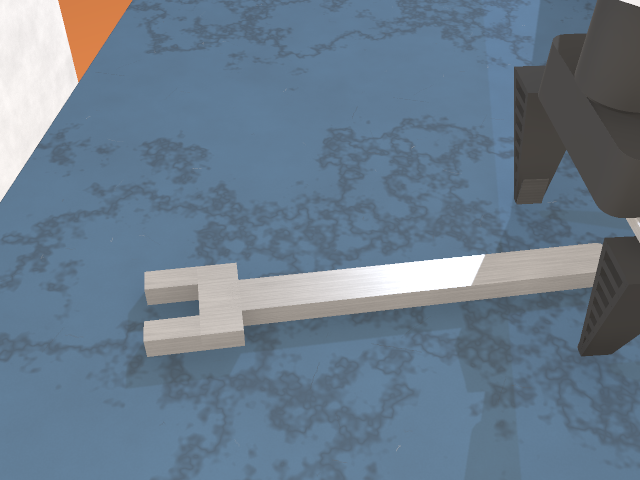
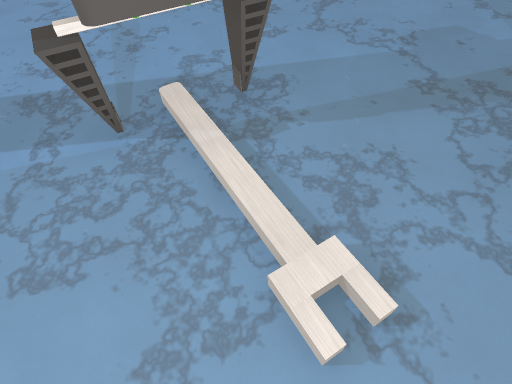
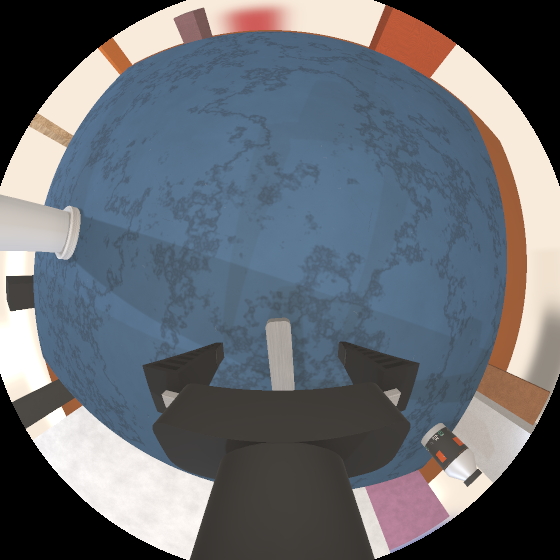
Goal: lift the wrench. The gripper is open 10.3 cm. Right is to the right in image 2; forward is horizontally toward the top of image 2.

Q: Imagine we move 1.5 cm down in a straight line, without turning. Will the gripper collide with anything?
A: Yes
